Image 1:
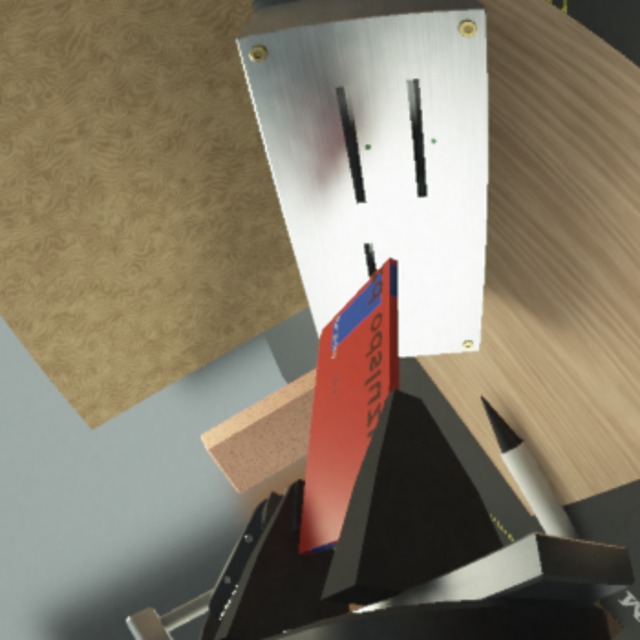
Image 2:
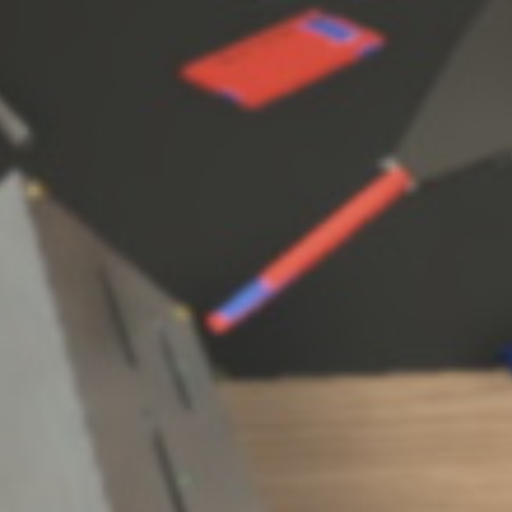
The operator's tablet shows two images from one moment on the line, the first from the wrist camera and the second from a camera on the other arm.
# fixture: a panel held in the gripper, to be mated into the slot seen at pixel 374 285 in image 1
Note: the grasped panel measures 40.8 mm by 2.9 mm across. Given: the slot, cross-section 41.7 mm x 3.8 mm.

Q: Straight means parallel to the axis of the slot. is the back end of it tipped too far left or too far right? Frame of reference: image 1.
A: left
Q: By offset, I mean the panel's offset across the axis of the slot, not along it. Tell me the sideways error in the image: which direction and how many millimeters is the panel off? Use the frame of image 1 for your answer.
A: Left, 6.1 mm
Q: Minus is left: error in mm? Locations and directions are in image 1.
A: -6.1 mm
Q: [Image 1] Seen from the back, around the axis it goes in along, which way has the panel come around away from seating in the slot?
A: Clockwise
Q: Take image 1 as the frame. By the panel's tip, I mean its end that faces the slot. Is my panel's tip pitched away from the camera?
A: No.
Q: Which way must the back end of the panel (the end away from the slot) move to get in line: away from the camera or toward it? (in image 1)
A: Toward it
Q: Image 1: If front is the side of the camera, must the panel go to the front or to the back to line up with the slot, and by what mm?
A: To the back, 22.8 mm.
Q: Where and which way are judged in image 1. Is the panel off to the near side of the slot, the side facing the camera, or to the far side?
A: near
